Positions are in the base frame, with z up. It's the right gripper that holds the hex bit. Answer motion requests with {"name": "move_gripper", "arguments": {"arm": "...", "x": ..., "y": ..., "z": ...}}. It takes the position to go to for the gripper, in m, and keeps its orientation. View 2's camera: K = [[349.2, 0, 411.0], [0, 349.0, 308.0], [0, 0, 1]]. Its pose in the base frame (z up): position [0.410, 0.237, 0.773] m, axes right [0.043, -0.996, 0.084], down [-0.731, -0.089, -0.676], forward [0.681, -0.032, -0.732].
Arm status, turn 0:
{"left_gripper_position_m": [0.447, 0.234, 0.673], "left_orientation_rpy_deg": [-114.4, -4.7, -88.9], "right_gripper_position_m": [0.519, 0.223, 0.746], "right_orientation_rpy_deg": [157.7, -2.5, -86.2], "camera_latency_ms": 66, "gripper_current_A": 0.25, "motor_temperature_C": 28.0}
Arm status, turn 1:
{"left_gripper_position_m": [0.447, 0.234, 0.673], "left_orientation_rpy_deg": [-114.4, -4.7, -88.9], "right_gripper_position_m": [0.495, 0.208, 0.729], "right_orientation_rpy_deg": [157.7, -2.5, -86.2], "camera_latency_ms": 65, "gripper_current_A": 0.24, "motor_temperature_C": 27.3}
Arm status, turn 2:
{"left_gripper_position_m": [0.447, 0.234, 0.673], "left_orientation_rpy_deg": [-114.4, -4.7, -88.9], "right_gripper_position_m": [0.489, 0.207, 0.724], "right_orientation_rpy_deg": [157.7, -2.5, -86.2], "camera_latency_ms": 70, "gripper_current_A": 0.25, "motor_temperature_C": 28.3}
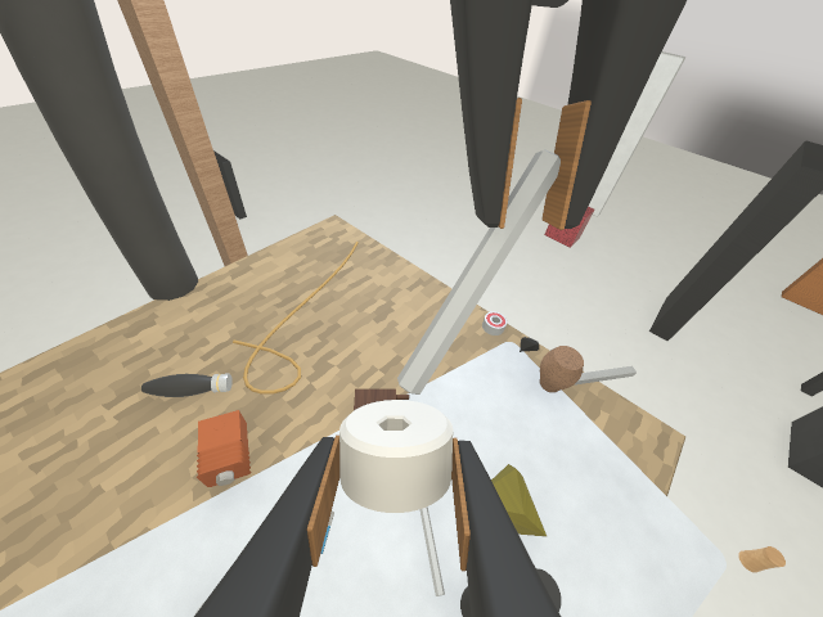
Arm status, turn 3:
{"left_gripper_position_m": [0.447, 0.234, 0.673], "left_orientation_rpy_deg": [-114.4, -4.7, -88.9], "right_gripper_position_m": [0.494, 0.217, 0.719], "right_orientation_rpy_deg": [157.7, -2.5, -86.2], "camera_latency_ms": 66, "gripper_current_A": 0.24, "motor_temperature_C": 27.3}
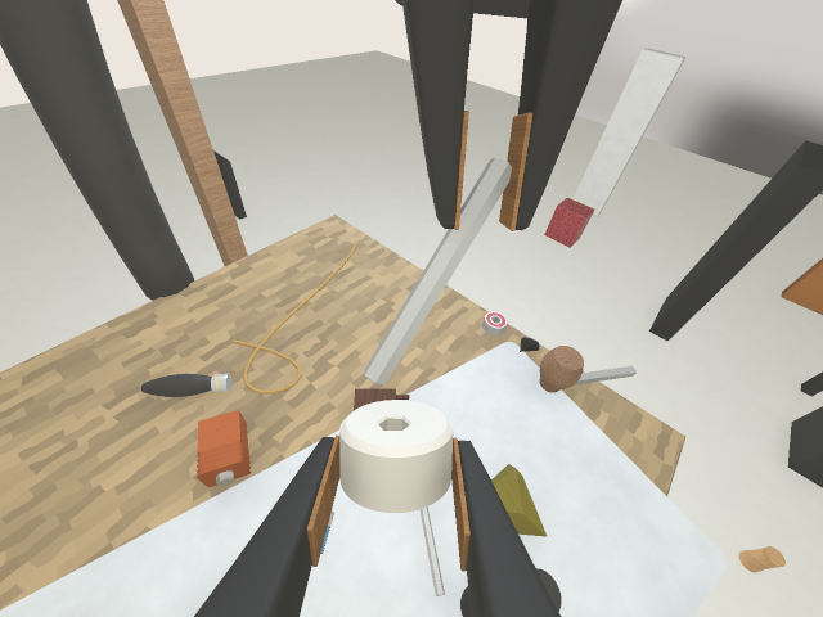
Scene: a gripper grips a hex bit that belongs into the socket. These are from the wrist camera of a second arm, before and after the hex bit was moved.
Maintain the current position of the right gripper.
{"name": "move_gripper", "arguments": {"arm": "right", "x": 0.494, "y": 0.217, "z": 0.719}}
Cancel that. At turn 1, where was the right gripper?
[0.495, 0.208, 0.729]
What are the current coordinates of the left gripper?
[0.447, 0.234, 0.673]
